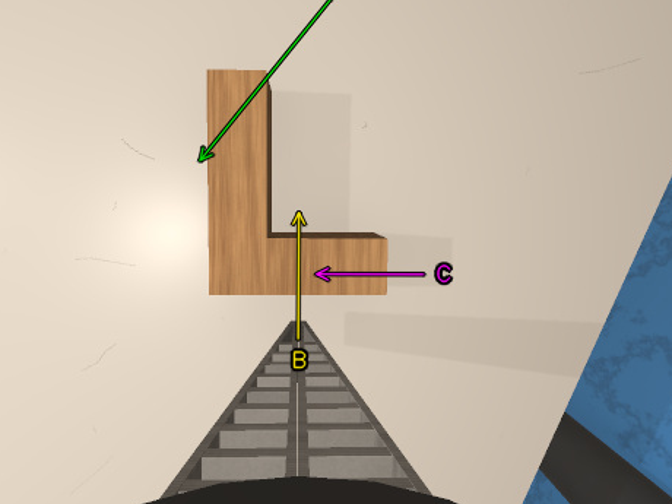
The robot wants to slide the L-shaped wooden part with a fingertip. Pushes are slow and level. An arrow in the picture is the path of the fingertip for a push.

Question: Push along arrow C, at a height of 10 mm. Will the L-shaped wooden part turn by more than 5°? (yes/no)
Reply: yes
